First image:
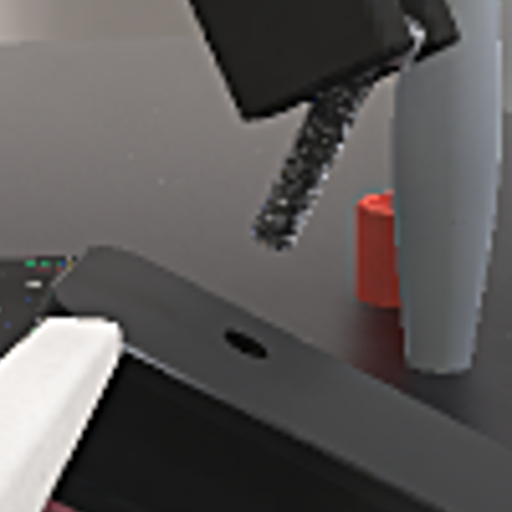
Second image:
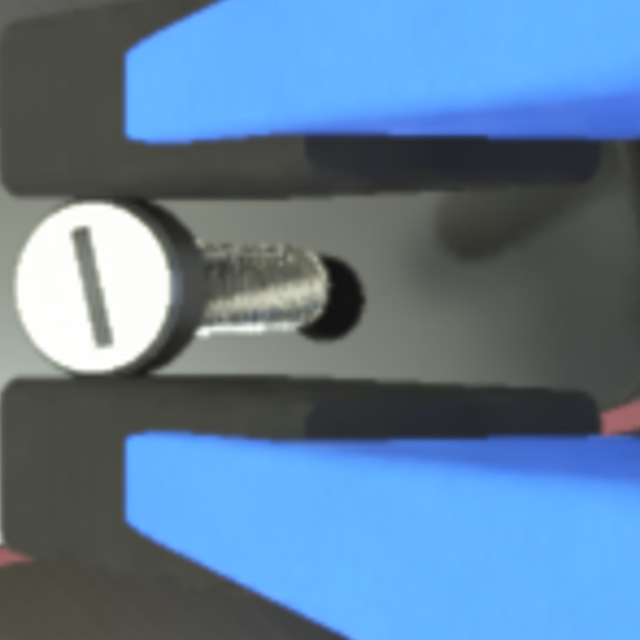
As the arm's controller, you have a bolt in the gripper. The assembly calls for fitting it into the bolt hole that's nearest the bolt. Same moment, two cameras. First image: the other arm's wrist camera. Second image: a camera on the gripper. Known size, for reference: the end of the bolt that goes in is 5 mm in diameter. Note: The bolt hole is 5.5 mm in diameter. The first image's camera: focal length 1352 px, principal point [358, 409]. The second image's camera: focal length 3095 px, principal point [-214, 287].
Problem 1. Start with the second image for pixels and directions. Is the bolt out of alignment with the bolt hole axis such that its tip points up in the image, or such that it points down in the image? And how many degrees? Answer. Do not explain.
Down, 3°

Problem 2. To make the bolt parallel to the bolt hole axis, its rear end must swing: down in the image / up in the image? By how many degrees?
Down, 3°

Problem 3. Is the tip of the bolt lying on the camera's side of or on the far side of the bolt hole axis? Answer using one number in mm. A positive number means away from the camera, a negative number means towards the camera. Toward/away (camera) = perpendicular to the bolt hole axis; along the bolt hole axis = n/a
-2.9

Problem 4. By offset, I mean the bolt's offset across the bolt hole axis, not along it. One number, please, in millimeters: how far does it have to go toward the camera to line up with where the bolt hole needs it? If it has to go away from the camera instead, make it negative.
-2.9 mm

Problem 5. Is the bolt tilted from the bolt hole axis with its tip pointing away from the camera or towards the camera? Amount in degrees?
Away, 1°

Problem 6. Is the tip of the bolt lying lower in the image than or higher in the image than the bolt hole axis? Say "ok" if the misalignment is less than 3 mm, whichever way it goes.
ok

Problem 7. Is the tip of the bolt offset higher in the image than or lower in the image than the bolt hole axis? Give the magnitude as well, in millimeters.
Higher, 1.0 mm
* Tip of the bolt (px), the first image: [269, 240]
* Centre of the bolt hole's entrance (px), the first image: [245, 344]
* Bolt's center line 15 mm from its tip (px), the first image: [331, 115]
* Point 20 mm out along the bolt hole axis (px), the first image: [329, 187]
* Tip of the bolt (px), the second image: [290, 287]
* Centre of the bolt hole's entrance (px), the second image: [323, 298]
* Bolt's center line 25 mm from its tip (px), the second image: [107, 287]
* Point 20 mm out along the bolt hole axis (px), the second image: [193, 320]
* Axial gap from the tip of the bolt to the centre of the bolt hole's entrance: 12.0 mm
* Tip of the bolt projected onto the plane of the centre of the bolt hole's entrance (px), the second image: [363, 276]
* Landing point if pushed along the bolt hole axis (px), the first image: [221, 334]

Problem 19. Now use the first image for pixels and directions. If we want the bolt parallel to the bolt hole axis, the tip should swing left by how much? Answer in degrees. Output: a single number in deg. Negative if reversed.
+1
